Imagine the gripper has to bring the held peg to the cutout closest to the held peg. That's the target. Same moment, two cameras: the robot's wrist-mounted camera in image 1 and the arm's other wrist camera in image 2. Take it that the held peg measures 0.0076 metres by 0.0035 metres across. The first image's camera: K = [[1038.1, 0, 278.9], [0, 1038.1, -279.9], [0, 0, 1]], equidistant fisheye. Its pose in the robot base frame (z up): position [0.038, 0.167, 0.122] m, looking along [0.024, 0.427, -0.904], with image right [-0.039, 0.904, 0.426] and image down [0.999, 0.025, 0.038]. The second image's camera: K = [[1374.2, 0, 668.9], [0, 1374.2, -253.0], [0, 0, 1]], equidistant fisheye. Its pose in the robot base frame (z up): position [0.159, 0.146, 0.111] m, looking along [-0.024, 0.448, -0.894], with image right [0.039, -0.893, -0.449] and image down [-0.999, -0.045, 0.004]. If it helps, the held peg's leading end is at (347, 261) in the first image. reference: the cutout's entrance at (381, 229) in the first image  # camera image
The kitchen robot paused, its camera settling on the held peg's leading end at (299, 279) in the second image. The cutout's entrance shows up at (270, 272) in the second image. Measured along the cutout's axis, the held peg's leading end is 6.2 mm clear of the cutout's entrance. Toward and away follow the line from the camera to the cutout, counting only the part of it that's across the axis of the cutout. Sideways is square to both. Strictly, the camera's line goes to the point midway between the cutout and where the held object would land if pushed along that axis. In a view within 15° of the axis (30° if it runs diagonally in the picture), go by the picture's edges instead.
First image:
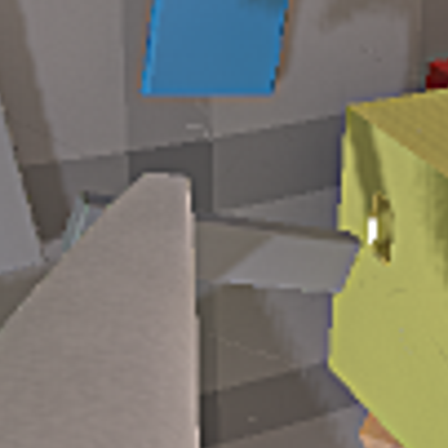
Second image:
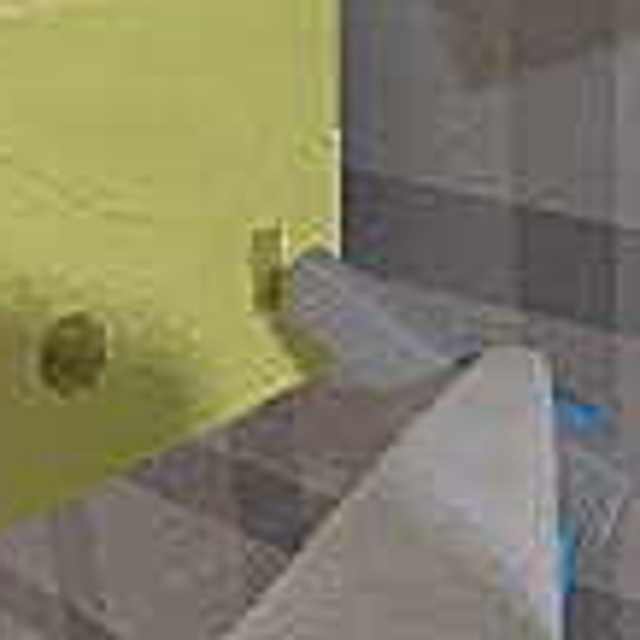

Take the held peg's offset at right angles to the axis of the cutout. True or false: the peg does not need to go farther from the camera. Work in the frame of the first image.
False

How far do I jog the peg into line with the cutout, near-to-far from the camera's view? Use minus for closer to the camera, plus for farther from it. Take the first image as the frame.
+1 mm

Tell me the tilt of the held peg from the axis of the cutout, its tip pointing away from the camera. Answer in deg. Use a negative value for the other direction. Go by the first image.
12

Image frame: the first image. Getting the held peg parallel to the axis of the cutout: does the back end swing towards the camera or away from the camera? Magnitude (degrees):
12° away

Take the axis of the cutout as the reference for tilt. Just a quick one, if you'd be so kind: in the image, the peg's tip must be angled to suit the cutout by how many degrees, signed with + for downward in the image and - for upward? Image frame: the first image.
-15°

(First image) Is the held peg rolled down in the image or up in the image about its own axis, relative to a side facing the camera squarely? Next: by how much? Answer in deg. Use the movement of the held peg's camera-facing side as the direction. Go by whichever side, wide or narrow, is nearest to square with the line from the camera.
Can't tell exactly from this view: somewhere between 21° down and 56° down. A closer look or another angle would help.

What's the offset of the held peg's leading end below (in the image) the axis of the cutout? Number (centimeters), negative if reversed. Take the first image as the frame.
0.3

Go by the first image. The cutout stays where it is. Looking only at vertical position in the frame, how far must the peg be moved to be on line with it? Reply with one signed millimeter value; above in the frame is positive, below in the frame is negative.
+3 mm
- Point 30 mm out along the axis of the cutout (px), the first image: (157, 273)
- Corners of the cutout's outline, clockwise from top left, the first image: (374, 193), (392, 207), (387, 265), (369, 249)
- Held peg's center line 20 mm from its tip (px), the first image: (205, 246)
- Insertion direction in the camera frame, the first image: [0.90, 0.03, 0.43]
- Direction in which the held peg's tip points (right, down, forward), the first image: [0.84, 0.35, 0.42]
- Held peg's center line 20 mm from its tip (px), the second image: (467, 402)
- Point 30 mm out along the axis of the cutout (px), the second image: (534, 359)
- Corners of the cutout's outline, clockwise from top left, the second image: (252, 238), (284, 225), (287, 305), (256, 320)
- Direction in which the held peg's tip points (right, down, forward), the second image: [-0.83, -0.37, 0.43]
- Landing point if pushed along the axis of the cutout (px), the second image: (250, 261)
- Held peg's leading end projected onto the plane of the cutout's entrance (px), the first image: (390, 251)
